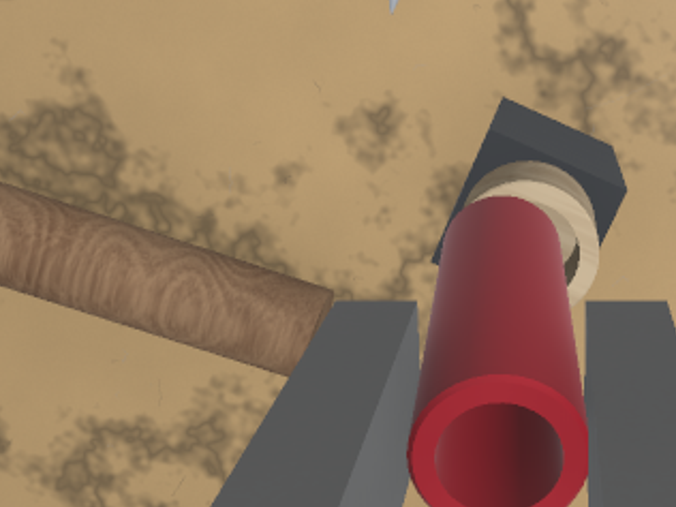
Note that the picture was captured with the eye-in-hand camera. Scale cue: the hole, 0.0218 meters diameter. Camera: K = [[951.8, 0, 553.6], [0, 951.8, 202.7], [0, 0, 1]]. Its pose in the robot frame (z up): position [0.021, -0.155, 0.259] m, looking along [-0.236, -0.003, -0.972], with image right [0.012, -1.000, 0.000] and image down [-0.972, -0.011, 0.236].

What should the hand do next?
Swing the held part's tail end 3 degrees to the left and 4 degrees nearer to the camera, pivoting on its leading end. Move the held part 4.5 mm to the right and 5.1 mm further from the camera. Then push it straight in.
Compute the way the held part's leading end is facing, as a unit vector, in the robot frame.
[0.08, 0.05, -1.00]
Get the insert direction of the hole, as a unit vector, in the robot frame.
[0.00, 0.00, -1.00]
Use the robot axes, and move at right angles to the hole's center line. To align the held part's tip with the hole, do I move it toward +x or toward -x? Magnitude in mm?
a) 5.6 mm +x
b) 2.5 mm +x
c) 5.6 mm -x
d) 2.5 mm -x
c
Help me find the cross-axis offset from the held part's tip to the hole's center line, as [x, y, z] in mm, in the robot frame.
[-5.6, -3.7, 0.0]
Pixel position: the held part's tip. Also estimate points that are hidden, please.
[501, 251]
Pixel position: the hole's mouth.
[525, 254]
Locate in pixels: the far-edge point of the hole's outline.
[517, 305]
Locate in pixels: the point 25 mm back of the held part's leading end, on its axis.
[501, 309]
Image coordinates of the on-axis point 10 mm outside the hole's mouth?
[523, 269]
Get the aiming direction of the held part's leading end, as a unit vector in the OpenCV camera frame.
[-0.05, -0.32, 0.95]
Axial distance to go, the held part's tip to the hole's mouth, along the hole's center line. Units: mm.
17.2 mm
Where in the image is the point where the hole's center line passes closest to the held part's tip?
[522, 281]
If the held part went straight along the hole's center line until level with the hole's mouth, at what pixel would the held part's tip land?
[506, 226]
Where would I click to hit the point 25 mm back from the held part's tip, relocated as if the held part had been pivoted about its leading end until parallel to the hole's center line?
[493, 297]
